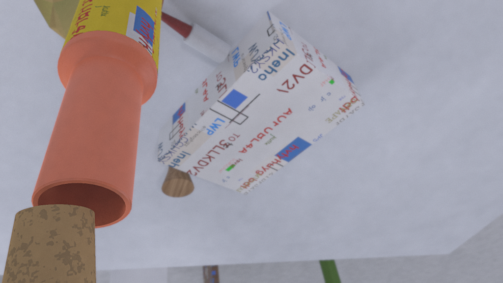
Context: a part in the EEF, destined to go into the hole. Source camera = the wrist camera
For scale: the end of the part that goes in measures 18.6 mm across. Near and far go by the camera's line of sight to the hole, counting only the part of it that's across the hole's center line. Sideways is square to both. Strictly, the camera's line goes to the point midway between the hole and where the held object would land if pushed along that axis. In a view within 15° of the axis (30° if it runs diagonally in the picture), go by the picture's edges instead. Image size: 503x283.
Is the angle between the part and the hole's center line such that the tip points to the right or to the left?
Left
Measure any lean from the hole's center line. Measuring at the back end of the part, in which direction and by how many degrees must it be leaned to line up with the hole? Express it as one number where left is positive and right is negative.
+8°
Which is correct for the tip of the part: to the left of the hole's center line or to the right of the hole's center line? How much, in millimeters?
5.2 mm left
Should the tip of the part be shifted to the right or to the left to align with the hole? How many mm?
5.2 mm right
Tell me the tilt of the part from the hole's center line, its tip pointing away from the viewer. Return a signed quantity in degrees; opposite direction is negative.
-14
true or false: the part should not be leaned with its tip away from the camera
false
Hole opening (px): [83, 206]
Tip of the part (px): [56, 215]
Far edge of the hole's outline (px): [78, 226]
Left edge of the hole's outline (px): [37, 201]
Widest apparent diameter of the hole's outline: 88 px
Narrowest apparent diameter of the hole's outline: 44 px
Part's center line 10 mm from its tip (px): [52, 259]
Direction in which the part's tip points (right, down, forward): [-0.15, -0.89, 0.43]
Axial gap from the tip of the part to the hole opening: 2.3 mm
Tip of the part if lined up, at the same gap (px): [81, 215]
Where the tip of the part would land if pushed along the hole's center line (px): [58, 206]
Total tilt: 16 deg
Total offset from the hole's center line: 5.4 mm
